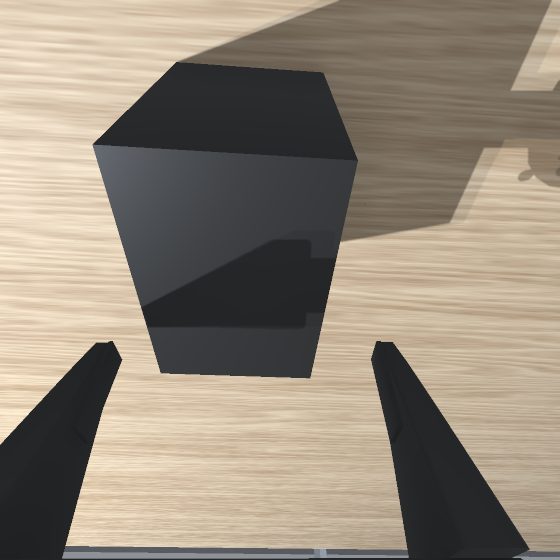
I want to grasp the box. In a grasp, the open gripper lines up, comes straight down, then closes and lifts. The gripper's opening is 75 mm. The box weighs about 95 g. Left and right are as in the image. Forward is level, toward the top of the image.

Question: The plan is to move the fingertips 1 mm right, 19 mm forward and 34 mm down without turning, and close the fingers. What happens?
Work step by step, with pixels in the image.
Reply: Open fingertips: (137, 230) and (365, 230)
Their height above the table: 57 mm
Way in: clear.
The fingers overlap it by 24 mm from their tips.
Width at the pads: 55 mm
Once gripped, the pads press on it head-on.
Weight: about 95 g
Center of mass: (243, 220), 7 mm horizontally from the middle of where it's gripped
The pads can hold that.
Answer: It's held firmly, and lifts cleanly.
